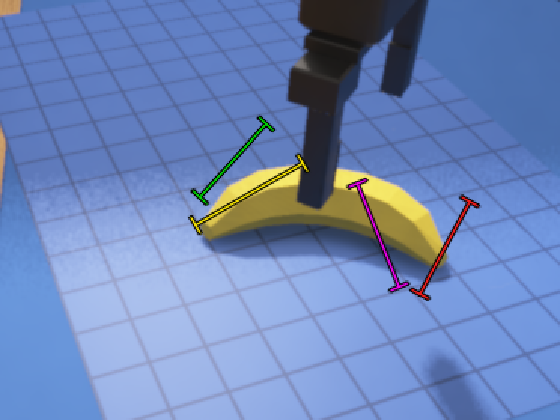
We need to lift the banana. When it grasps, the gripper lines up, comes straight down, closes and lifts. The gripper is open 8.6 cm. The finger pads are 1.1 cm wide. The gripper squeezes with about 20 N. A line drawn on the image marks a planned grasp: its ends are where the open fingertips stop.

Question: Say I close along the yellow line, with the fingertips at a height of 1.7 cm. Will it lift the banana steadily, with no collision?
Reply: No
